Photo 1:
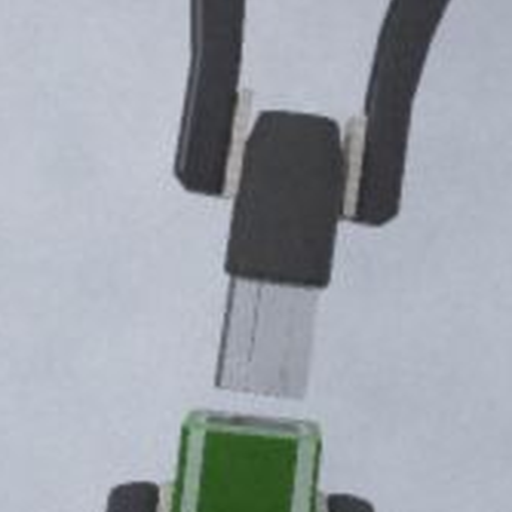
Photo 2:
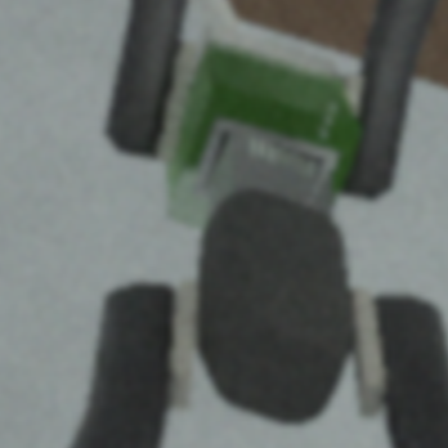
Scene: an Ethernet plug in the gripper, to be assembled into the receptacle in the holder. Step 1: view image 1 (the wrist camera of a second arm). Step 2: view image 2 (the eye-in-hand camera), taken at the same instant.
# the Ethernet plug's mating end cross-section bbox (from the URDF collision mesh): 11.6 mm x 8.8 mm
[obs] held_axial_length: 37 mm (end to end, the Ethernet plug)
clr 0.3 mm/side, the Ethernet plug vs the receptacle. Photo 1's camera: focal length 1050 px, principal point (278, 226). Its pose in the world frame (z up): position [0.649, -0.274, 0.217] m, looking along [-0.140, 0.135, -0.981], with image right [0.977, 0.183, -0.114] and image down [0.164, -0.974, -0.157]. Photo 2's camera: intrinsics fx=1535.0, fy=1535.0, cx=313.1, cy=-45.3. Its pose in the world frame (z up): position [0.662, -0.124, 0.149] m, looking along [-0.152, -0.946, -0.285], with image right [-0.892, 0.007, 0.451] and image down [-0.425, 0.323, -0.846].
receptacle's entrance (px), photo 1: (253, 424)
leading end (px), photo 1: (260, 393)
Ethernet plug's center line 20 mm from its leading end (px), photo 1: (281, 244)
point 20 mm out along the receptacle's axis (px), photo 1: (269, 274)
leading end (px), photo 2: (269, 172)
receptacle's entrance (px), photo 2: (265, 173)
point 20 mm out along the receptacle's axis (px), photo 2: (281, 250)
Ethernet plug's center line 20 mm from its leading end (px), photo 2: (272, 270)
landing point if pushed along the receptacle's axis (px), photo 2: (266, 157)
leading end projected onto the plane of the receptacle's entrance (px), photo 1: (256, 426)
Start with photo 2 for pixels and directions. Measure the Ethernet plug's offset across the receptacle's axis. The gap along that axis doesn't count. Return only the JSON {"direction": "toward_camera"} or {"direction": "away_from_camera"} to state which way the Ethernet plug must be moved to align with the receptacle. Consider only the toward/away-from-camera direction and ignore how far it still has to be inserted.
{"direction": "away_from_camera"}
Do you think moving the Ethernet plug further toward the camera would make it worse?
Yes
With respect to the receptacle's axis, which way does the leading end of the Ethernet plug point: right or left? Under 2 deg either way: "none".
right
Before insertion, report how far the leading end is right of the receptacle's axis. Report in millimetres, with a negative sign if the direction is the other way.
1
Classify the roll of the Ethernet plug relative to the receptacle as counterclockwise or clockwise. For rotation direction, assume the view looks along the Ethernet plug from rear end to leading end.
clockwise
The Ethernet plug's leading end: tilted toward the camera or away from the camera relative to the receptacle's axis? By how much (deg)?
toward, 5 deg
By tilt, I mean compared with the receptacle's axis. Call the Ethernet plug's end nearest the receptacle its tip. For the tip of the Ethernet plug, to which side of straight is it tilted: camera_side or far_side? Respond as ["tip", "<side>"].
["tip", "camera_side"]
